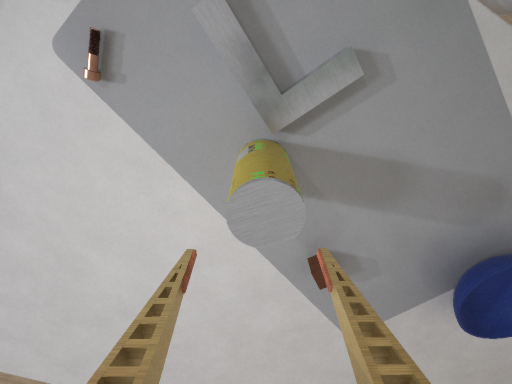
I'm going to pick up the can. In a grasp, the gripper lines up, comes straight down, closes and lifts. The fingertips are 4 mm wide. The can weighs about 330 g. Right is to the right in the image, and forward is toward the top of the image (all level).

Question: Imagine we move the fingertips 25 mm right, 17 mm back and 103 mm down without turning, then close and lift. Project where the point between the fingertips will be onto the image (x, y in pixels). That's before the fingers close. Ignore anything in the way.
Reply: (281, 197)

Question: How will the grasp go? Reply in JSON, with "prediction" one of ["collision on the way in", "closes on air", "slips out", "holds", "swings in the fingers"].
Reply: {"prediction": "collision on the way in"}
